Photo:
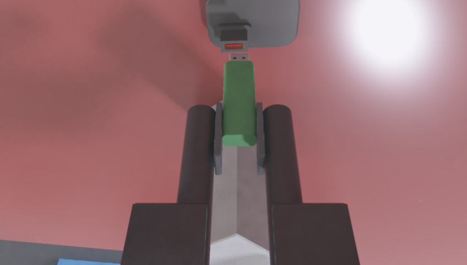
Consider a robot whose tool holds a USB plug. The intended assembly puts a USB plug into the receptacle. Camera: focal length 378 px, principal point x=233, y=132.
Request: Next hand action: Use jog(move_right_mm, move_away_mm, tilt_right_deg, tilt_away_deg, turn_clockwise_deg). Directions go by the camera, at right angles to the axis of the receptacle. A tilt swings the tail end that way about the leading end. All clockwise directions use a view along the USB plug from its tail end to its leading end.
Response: jog(-2.2, 1.8, 0, 0, -2)

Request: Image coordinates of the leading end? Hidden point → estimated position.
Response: x=239, y=55

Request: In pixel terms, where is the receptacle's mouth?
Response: x=234, y=46

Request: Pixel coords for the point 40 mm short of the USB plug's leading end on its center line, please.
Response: x=239, y=128

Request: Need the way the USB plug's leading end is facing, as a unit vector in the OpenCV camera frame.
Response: [0.01, -0.76, 0.65]

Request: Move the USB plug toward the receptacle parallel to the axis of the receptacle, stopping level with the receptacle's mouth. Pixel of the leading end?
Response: x=239, y=43
